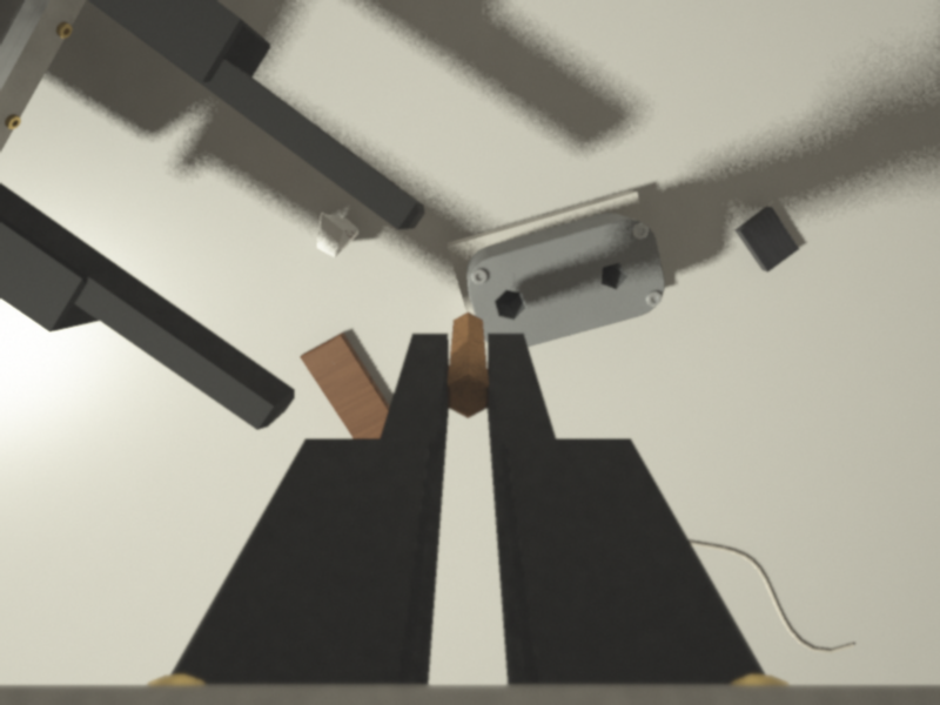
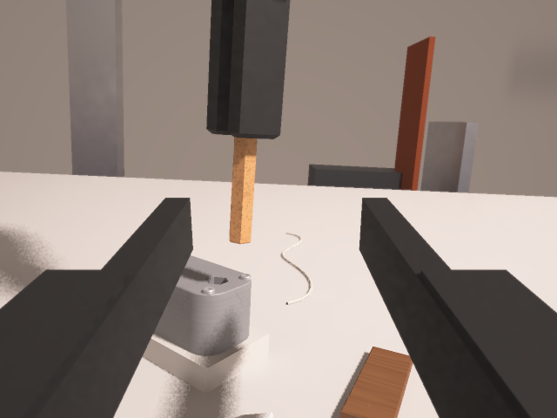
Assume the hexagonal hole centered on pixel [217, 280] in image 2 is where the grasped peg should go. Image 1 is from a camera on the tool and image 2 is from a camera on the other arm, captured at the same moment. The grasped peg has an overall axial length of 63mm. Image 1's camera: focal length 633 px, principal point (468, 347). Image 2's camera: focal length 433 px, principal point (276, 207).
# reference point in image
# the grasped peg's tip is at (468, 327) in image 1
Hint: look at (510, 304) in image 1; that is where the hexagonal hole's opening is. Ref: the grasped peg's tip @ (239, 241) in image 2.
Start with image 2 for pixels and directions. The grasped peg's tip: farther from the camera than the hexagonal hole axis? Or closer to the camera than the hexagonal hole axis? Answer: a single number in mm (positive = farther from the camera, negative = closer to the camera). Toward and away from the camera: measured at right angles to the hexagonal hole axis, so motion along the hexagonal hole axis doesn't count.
-12.6
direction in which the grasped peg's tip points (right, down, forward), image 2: [-0.07, 0.98, 0.20]
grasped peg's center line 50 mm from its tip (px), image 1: (468, 379)
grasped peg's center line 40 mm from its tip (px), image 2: (244, 154)
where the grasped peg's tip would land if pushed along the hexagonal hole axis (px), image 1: (467, 311)
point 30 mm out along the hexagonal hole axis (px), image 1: (518, 325)
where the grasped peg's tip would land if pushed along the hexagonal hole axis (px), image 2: (237, 290)
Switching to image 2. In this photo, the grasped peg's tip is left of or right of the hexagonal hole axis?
right
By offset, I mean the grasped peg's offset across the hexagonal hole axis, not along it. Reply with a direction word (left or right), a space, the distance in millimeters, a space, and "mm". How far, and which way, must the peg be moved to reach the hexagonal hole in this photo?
left 10.2 mm
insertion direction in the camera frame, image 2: [-0.05, 0.98, 0.19]
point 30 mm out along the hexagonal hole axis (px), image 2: (218, 221)
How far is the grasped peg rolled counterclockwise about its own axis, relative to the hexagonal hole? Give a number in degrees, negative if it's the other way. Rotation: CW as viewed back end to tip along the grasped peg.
-16
